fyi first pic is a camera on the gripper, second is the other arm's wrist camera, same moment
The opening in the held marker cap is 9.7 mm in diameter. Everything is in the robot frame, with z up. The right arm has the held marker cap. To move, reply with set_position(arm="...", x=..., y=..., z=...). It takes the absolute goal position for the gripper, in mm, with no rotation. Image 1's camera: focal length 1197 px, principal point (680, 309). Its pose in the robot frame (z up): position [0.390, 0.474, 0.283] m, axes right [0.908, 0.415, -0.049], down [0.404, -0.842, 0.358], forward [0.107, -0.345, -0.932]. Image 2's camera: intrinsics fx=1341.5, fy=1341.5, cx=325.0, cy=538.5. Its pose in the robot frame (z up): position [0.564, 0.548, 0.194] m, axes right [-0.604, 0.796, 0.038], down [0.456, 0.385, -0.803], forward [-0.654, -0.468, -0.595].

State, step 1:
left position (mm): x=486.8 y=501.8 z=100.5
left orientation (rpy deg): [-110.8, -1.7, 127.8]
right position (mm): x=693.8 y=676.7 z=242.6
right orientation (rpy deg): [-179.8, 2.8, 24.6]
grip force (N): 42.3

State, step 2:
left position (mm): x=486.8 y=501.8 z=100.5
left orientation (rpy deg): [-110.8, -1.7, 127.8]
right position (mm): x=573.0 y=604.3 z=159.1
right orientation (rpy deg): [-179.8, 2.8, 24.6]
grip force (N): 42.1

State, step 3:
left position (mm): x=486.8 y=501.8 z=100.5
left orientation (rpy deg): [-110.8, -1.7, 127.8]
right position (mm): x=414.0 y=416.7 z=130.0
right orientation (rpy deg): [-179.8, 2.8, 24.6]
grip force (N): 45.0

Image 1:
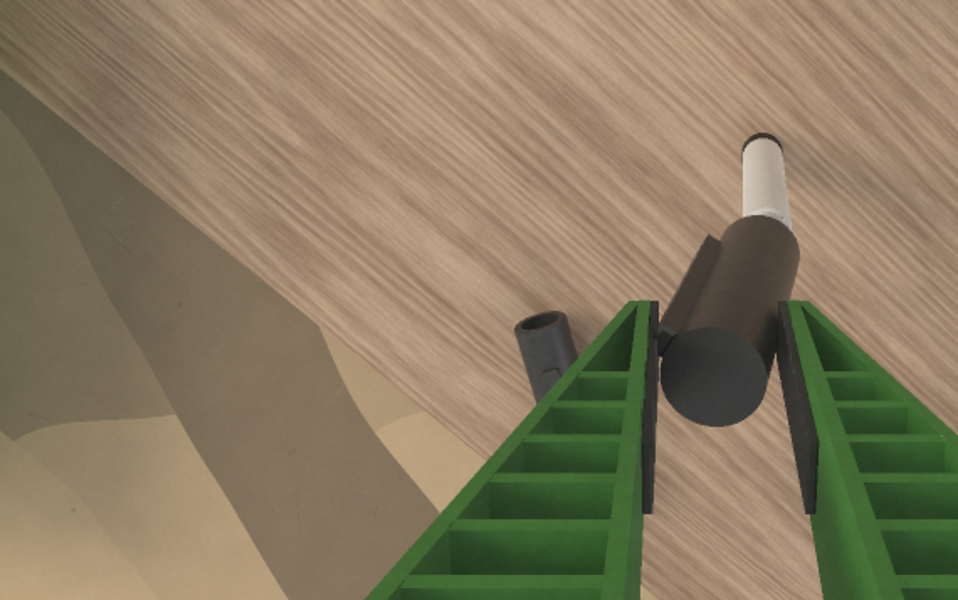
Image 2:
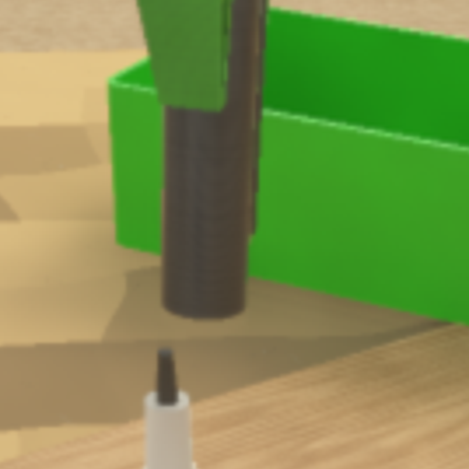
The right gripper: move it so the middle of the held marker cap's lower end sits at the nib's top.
set_position(arm="right", x=418.4, y=412.2, z=122.0)
